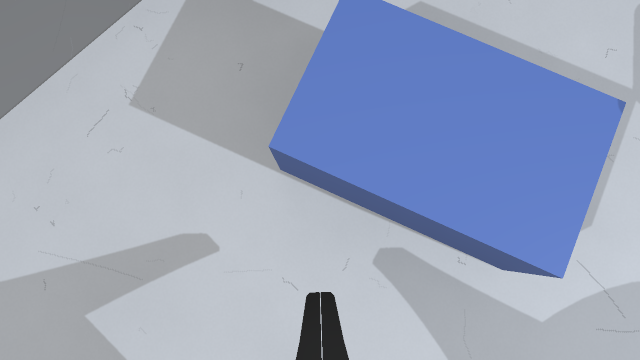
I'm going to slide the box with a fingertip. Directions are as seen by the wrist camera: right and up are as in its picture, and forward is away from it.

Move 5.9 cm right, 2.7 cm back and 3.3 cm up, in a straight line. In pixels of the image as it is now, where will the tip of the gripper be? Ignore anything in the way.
[614, 166]

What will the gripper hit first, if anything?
Nothing

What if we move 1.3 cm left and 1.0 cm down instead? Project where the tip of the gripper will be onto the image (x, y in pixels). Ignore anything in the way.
[269, 335]

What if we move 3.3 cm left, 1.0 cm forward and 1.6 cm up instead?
[205, 232]
